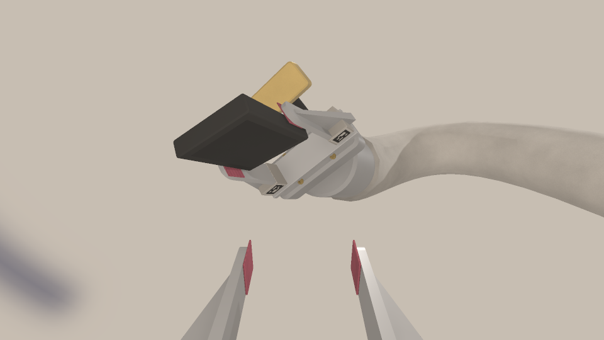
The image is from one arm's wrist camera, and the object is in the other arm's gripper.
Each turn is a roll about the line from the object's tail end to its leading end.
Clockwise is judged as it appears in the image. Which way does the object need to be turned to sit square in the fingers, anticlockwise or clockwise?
anticlockwise

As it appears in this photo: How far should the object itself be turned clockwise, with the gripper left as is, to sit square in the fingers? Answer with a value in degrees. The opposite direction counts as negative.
-11.7
